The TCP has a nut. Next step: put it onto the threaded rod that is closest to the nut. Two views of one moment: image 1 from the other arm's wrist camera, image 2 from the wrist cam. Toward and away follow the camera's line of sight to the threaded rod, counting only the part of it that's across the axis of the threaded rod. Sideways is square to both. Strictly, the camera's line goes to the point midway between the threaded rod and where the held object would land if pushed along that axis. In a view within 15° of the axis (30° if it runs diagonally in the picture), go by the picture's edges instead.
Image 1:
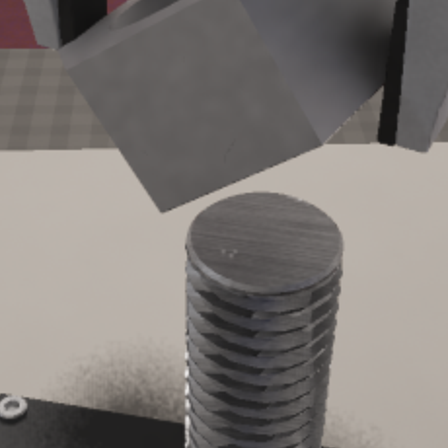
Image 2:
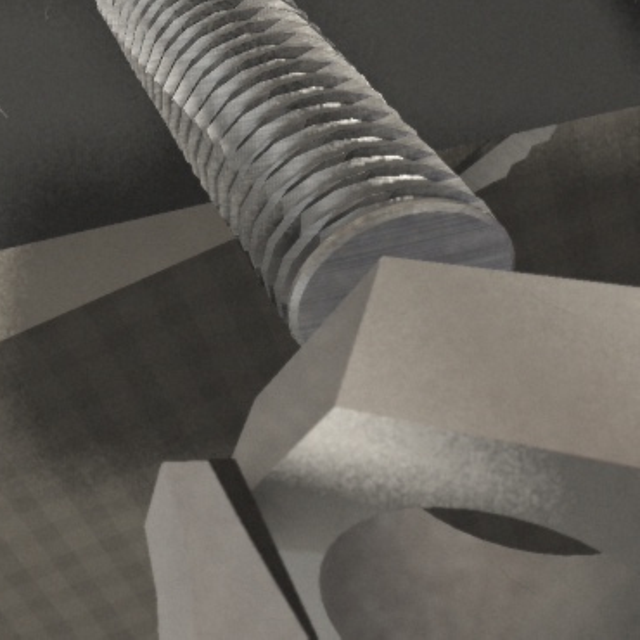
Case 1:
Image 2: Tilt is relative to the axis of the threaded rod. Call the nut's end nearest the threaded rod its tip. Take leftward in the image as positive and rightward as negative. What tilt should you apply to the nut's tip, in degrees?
27°
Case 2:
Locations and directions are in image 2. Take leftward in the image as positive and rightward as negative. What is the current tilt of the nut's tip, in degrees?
-27°
